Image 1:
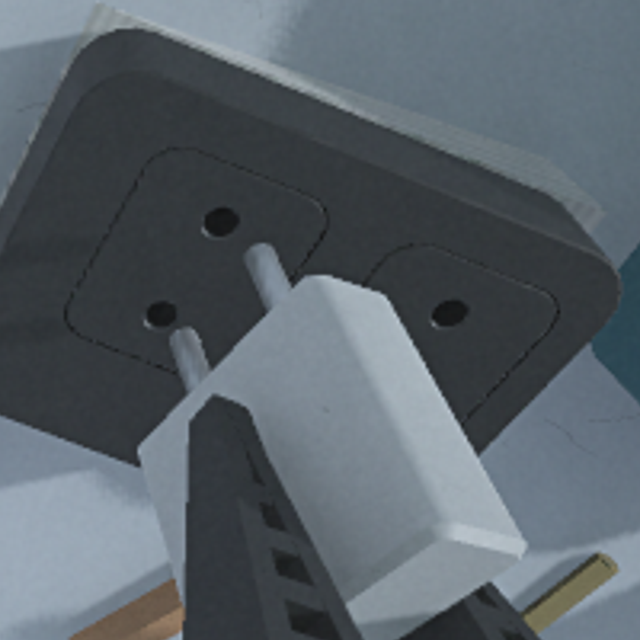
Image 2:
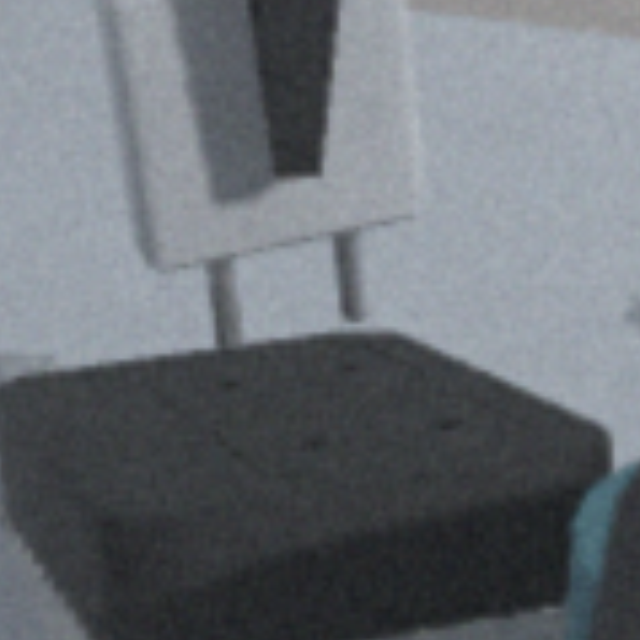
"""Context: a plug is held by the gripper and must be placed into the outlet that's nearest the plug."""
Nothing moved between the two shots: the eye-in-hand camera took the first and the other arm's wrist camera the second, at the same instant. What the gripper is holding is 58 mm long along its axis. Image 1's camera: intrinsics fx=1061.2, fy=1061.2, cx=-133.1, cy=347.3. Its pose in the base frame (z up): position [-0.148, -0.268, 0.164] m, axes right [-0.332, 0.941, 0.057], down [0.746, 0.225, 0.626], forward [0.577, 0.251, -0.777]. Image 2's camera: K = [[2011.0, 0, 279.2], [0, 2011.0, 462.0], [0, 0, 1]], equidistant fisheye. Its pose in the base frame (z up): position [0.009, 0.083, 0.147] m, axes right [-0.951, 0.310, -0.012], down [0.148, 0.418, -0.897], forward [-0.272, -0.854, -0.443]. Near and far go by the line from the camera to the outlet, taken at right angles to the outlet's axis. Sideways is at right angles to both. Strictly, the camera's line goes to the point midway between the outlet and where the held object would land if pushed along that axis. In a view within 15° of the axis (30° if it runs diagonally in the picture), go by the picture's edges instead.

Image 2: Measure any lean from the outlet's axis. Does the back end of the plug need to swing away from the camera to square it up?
Yes
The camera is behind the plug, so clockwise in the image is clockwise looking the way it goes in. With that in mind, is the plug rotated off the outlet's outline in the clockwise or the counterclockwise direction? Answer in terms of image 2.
It's rotated off in the clockwise direction.
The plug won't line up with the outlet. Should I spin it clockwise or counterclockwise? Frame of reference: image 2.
Spin it 5° counterclockwise.
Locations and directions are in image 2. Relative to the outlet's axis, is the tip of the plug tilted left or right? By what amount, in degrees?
3° right
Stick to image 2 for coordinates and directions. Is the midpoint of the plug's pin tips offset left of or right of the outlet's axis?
Right
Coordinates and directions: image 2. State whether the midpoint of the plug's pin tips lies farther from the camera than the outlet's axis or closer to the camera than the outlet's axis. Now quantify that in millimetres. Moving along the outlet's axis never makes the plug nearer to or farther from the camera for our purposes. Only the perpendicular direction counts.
2.6 mm closer
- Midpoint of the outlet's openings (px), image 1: (190, 271)
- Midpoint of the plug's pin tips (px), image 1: (218, 295)
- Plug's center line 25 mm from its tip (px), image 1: (269, 419)
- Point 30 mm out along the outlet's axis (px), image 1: (213, 381)
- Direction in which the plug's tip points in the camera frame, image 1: [-0.06, -0.73, 0.68]
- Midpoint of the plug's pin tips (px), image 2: (293, 331)
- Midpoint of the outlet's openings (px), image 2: (281, 377)
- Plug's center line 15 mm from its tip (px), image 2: (281, 240)
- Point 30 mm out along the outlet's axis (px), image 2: (266, 178)
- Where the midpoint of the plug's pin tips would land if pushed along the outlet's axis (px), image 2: (297, 380)
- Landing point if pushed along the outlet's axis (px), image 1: (212, 271)
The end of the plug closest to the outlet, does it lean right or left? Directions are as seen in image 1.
It leans left.
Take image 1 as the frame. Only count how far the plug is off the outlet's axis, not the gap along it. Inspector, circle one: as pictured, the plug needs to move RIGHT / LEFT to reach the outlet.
Left
